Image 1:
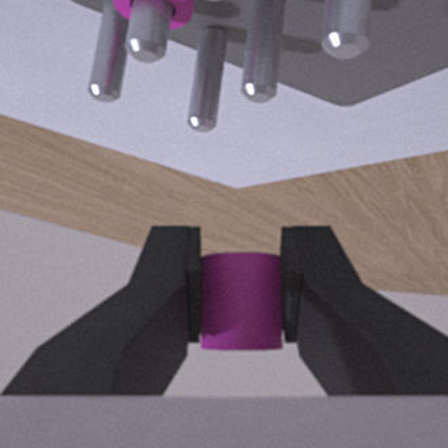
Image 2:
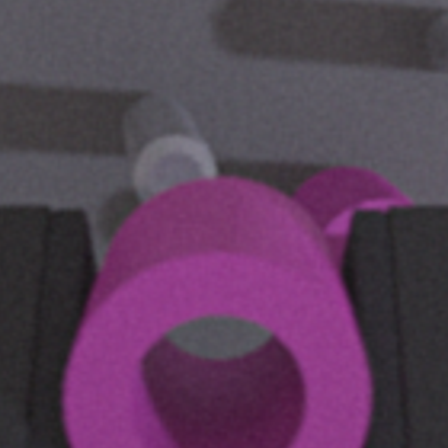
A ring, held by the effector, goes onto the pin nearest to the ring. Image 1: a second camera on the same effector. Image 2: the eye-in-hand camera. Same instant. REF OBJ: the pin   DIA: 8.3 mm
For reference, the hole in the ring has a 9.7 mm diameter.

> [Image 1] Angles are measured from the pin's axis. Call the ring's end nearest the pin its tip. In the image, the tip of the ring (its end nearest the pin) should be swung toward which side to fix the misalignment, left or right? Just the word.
right
